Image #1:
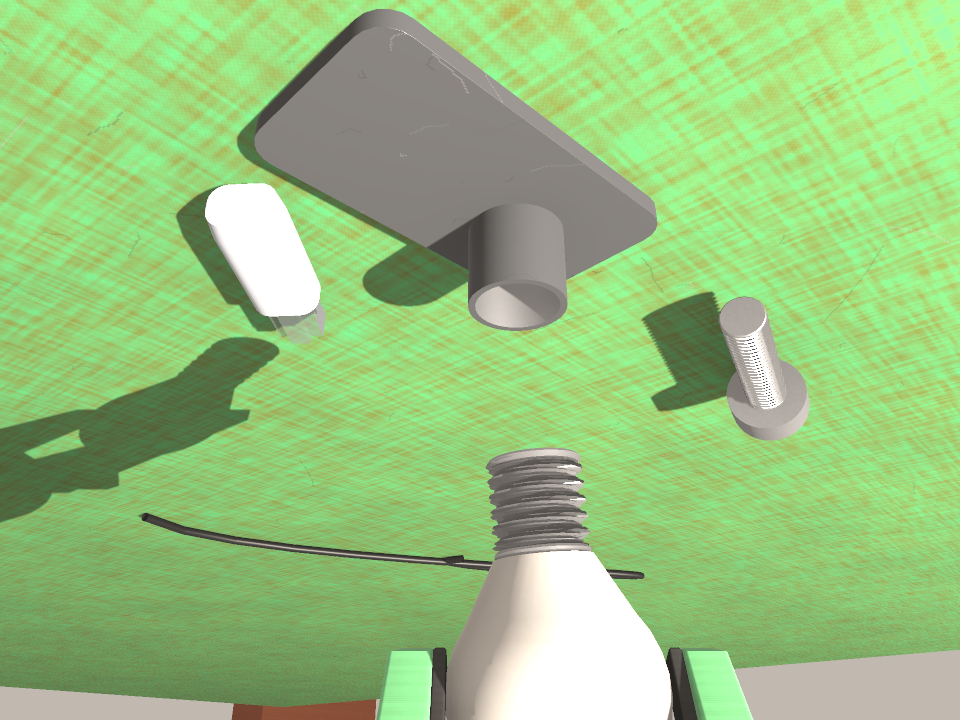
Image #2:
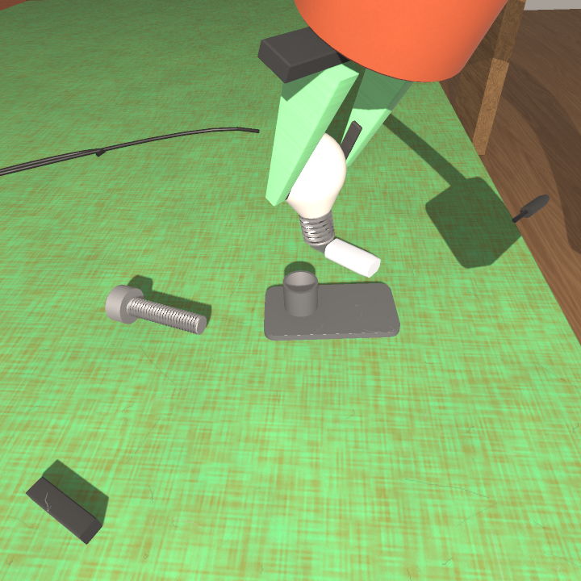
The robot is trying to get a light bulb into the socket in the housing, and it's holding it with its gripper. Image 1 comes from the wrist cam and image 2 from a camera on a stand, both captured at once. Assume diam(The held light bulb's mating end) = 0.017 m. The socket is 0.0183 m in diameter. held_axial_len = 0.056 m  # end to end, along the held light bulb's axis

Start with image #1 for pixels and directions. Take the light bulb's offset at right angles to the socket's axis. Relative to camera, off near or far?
Near
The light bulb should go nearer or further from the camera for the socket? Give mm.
Further, 15.9 mm.
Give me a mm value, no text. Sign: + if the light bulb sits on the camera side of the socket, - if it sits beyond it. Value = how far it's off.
15.9
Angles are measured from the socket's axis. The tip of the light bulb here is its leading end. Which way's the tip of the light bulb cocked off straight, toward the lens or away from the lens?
Toward
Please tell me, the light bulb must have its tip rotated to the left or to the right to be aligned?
To the right.
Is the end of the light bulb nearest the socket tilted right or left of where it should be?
left
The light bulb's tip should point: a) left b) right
b
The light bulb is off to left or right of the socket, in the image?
Right
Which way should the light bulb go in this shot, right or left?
It should go left.
